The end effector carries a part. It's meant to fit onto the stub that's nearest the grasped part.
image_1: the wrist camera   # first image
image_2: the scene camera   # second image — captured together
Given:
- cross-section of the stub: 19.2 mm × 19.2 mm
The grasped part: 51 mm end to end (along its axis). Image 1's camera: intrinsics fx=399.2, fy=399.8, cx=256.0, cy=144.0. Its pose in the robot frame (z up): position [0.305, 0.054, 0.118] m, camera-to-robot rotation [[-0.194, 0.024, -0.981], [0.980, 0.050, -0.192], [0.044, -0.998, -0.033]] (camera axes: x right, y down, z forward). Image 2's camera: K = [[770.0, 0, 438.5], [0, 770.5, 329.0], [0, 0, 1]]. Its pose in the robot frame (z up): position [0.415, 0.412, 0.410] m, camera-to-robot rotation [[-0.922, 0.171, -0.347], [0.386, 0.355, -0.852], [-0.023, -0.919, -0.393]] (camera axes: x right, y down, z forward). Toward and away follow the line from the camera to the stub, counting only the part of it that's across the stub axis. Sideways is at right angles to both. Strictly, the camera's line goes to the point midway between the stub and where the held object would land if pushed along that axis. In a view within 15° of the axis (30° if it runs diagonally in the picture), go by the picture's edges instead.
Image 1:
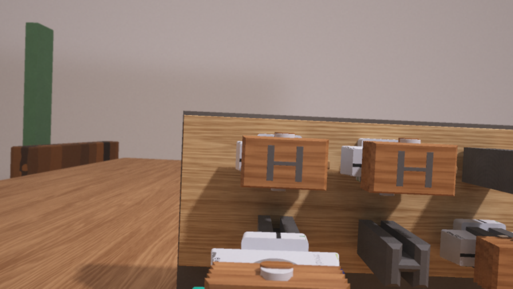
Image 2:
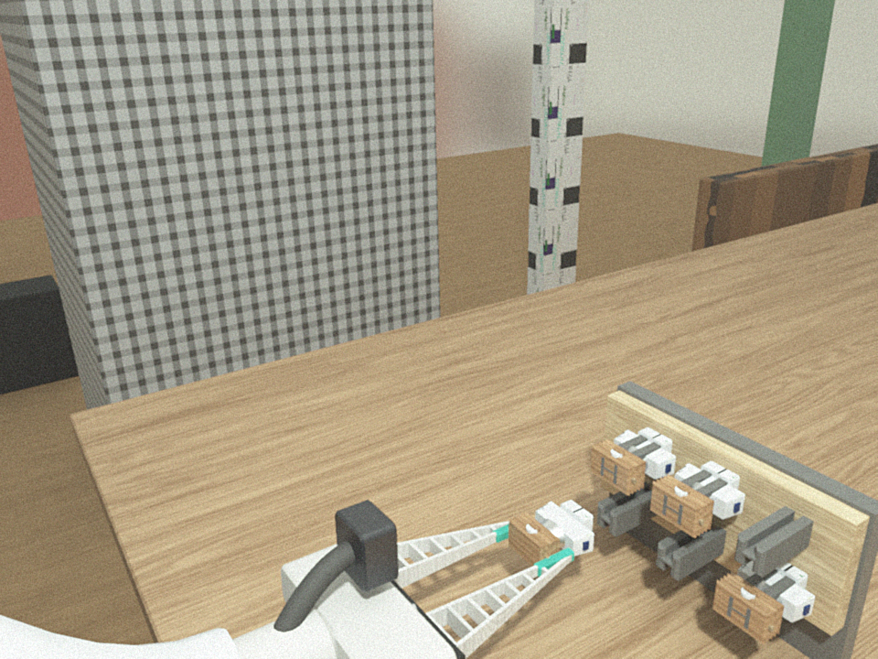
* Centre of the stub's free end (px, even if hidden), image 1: (280, 261)
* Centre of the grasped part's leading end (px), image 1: (273, 263)
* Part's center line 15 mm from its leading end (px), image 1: (274, 277)
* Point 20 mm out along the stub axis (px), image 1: (283, 278)
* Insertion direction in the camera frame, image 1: [-0.01, -0.03, 1.00]
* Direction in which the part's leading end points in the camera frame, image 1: [0.03, -0.02, 1.00]
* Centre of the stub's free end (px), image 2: (605, 520)
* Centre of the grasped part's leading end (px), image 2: (580, 521)
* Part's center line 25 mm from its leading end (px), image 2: (553, 533)
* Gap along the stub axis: 0.0204 m
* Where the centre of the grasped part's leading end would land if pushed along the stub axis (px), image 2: (601, 511)
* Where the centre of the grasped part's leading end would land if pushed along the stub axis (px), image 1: (271, 248)
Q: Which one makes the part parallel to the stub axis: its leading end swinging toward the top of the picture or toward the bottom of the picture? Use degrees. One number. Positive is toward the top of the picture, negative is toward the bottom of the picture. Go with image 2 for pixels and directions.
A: 2.3
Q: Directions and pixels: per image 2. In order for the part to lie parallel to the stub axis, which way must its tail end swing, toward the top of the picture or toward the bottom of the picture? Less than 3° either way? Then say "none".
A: none
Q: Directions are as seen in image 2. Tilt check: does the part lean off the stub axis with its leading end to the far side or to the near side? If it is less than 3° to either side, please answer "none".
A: none
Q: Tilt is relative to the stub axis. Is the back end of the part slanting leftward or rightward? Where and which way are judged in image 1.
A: It slants leftward.
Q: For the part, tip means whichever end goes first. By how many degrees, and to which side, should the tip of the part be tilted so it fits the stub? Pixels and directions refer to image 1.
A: 2.1° to the left
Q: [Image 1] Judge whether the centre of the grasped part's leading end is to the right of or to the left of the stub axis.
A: Left
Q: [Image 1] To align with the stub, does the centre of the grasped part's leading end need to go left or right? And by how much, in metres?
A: Right, 0.0027 m
